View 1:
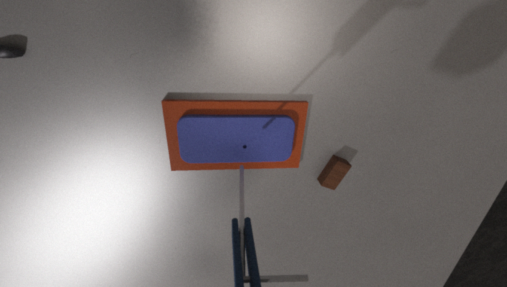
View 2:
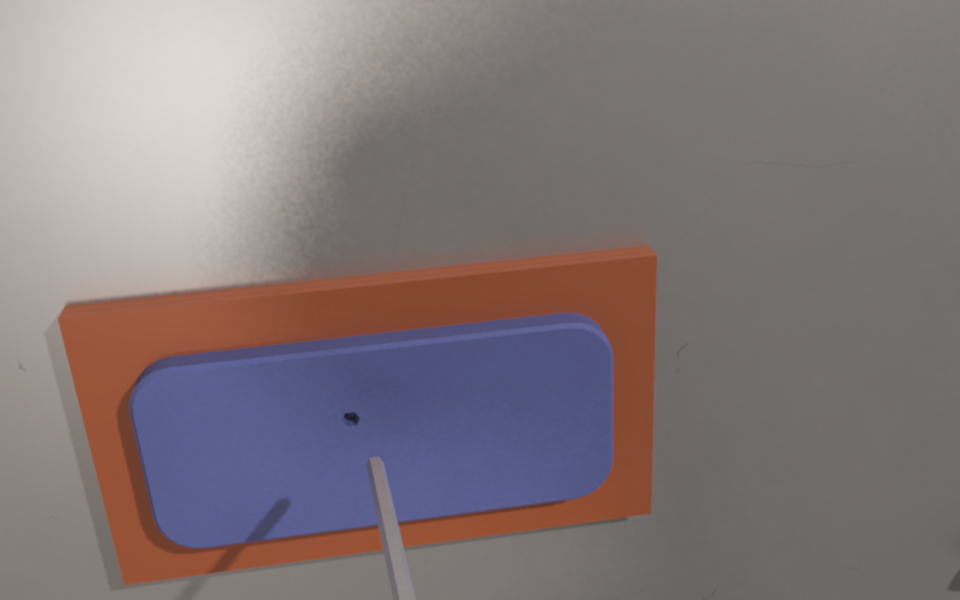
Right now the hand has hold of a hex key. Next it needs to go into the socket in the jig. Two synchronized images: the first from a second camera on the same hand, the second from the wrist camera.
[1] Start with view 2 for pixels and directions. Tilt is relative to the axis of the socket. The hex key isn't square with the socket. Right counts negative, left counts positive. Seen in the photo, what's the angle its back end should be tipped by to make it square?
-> 3°

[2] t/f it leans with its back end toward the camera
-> true

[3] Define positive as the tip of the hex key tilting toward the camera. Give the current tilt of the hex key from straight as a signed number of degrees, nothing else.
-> -4

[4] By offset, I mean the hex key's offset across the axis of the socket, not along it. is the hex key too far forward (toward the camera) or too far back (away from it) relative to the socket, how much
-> too far forward, 4.6 mm

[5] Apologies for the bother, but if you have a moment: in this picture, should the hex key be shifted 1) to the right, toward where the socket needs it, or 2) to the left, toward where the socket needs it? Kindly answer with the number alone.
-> 2

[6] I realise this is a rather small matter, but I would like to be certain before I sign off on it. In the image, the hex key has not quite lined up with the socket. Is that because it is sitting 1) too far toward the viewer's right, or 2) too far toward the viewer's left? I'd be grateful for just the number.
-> 1
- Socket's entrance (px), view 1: (244, 146)
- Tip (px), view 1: (241, 166)
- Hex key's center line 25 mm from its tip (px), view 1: (241, 188)
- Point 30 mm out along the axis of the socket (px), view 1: (248, 165)
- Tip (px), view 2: (374, 463)
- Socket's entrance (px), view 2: (350, 419)
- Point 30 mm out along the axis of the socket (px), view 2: (355, 508)
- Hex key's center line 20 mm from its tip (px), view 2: (387, 523)
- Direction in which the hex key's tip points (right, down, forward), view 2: [-0.20, -0.32, 0.93]
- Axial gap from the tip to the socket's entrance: 23.7 mm
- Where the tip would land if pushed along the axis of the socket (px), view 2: (368, 398)
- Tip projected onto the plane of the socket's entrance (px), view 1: (239, 151)
